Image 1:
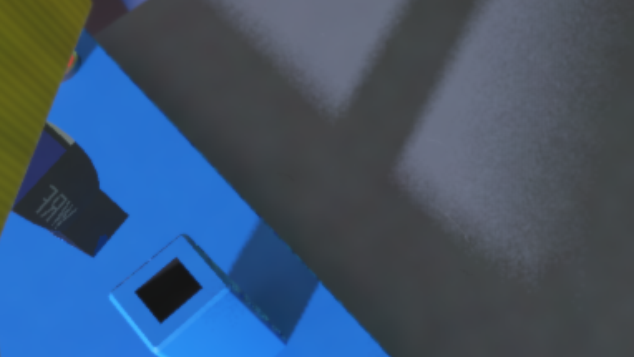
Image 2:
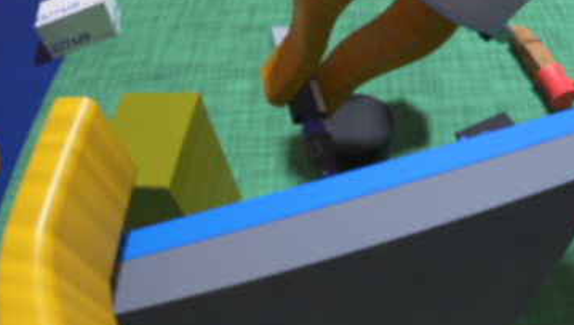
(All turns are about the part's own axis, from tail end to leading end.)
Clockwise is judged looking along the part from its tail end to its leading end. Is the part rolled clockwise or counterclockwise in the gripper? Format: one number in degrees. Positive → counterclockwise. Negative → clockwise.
-26
